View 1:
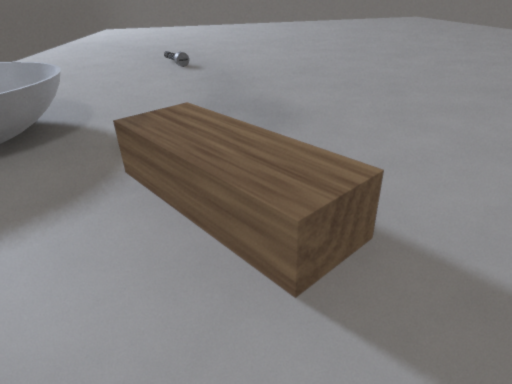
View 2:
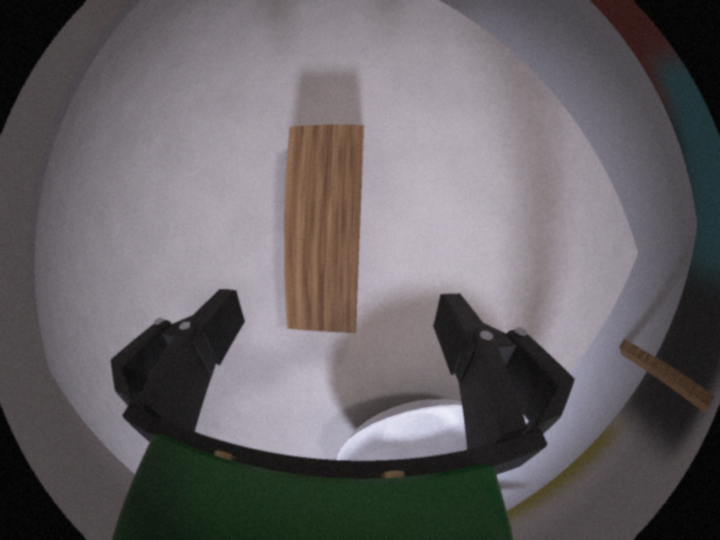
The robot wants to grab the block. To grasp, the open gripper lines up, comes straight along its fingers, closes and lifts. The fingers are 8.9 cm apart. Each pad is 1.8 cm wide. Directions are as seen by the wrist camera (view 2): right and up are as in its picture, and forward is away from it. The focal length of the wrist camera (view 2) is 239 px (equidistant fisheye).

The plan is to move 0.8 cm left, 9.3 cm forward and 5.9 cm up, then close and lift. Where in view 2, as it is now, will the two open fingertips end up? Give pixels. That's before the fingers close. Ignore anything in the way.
(285, 220) and (390, 220)

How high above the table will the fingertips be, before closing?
1.4 cm

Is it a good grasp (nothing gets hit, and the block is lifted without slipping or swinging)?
Yes.

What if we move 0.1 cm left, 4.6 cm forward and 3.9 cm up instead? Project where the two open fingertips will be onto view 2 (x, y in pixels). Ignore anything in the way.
(273, 236) and (411, 237)

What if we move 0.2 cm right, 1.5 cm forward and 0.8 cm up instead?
(257, 287) and (431, 290)

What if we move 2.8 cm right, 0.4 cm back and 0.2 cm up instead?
(294, 305) and (494, 305)

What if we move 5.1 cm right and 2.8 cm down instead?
(351, 369) and (520, 356)

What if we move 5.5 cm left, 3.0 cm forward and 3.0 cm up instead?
(193, 249) and (321, 247)

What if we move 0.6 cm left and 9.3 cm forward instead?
(287, 290) and (394, 291)

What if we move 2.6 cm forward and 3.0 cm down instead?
(265, 349) and (419, 353)
